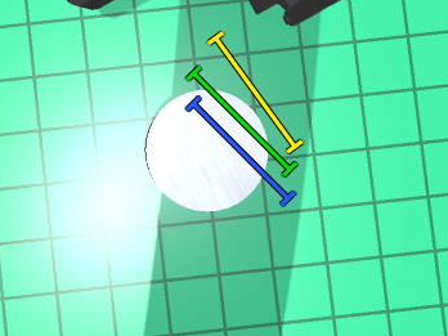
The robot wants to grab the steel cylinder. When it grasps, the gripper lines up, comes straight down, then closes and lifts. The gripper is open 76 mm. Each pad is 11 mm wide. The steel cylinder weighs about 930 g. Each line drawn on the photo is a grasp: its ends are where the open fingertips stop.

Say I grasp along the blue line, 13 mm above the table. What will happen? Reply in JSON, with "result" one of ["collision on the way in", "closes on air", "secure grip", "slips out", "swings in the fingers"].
{"result": "collision on the way in"}
